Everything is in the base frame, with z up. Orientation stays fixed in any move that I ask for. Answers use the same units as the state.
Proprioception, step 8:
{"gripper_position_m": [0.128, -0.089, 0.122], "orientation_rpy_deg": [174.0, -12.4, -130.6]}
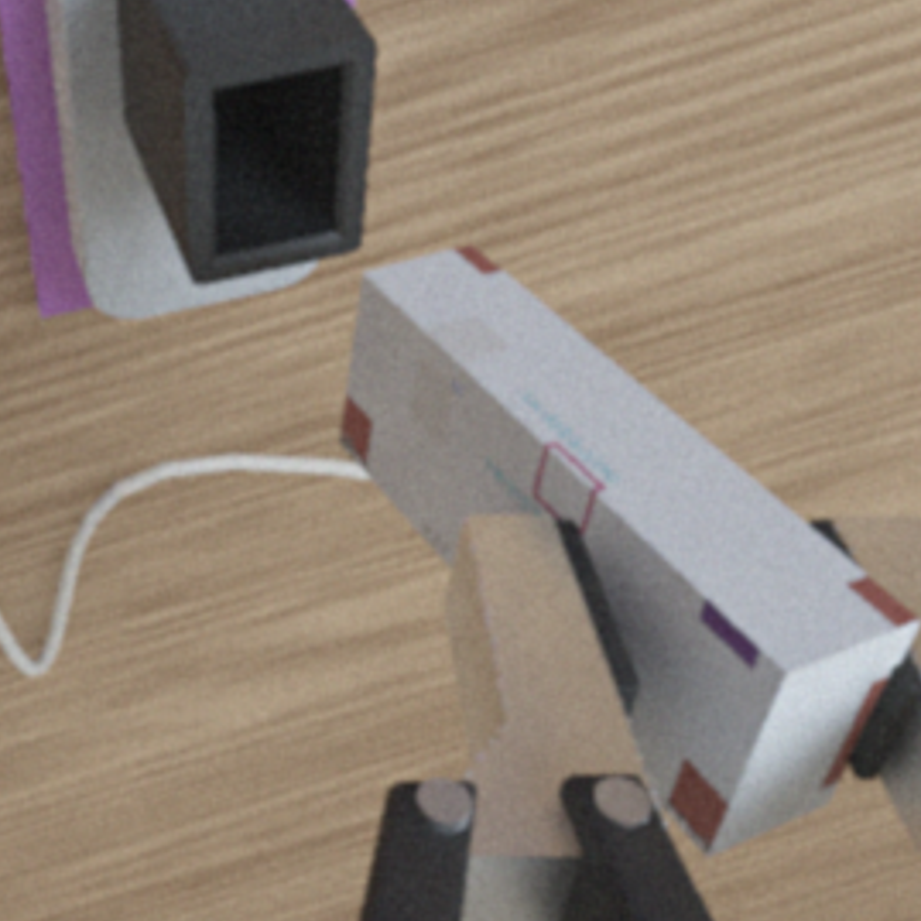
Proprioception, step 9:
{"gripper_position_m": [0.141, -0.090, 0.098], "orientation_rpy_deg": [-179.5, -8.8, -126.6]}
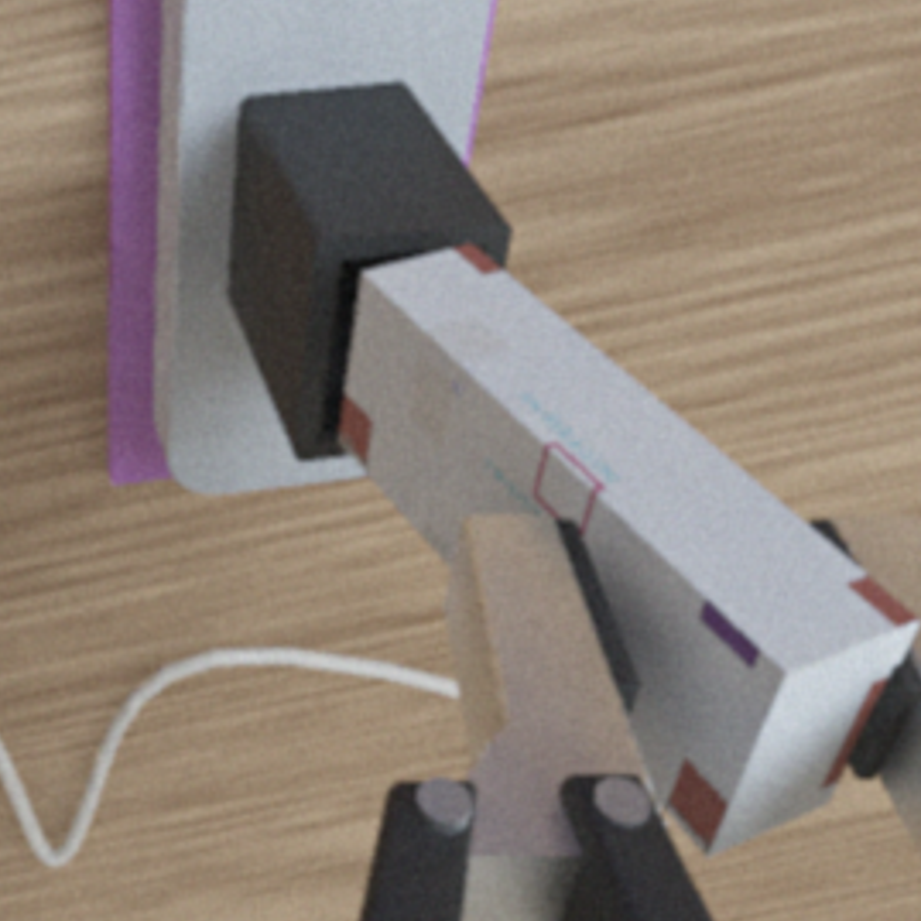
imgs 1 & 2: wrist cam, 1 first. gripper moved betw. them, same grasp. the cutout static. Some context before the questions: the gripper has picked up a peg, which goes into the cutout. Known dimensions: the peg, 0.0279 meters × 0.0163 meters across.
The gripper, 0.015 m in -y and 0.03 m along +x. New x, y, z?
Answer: [0.171, -0.105, 0.098]

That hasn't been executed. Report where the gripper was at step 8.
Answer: [0.128, -0.089, 0.122]

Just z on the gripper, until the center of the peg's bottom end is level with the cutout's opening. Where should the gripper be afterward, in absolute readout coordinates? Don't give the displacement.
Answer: [0.141, -0.090, 0.092]
